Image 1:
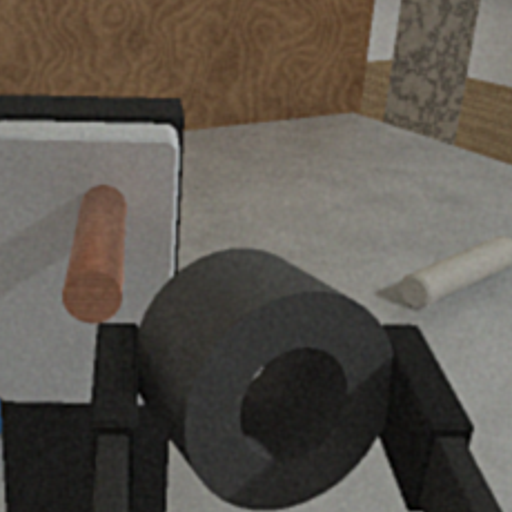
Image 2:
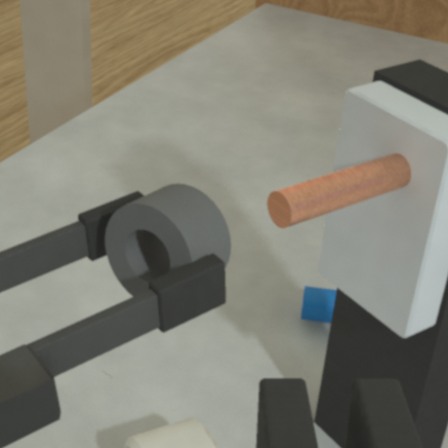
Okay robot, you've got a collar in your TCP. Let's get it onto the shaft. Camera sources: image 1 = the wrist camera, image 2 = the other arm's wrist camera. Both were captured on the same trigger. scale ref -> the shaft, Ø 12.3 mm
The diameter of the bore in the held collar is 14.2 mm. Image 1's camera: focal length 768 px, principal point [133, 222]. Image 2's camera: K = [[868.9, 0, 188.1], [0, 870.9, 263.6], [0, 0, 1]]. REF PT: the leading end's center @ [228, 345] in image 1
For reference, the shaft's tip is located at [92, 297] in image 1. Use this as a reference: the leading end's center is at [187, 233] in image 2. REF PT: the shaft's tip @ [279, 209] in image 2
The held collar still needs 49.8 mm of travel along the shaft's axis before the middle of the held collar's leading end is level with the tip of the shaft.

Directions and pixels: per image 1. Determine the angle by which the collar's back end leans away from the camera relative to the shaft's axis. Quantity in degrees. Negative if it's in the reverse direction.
-6
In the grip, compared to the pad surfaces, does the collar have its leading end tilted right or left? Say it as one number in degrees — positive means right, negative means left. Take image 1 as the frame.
-20
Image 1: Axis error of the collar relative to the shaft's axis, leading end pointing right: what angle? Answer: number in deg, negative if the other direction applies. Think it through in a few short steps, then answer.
Leading end at [228, 345]
10 mm back along its center line: [264, 377]
If it were straight, that would be at [236, 387]
The difference has a component of 28.4 px right
At about 8.15 px/mm, that's 28.4 / 8.15 = 3.5 mm
Its back end leans asin(3.5 / 10) = 20° that way, so its leading end points left
Final answer: -20
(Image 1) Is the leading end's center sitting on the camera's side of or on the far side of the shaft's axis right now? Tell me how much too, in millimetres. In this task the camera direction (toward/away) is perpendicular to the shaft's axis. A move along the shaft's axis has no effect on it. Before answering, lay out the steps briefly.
Image 1: leading end at [228, 345], shaft at [92, 297]
Image 2: leading end at [187, 233], shaft at [279, 209]
Let g be the gap along the axis, d the offset away from image 1's camera, and s the offset to the right in image 1
s ≈ 22.0 mm
In image 1 it looks 4.2 mm out along the axis: 0.46 g + 0.88 d - 0.13 s = 4.2
In image 2 it looks 24.6 mm out along the axis: 0.82 g + 0.34 d - 0.46 s = 24.6
Solving: g = 49.8 mm, d = -18.0 mm
Final answer: 18.0 mm to the camera's side
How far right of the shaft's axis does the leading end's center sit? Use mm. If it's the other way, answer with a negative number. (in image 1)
22.0
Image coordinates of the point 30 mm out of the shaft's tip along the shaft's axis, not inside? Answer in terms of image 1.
[81, 379]
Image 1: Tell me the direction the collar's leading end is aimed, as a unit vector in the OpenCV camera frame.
[-0.34, -0.26, 0.91]
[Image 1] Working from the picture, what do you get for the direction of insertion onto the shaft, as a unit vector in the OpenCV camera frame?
[0.01, -0.37, 0.93]
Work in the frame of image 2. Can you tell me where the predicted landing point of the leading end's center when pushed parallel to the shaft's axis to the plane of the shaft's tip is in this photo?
[331, 187]
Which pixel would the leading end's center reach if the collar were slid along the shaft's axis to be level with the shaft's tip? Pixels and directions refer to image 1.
[201, 212]
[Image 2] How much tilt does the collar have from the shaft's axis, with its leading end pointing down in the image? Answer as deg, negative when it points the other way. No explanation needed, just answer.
-8
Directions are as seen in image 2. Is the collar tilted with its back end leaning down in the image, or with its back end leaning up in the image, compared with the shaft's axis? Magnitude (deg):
8° down
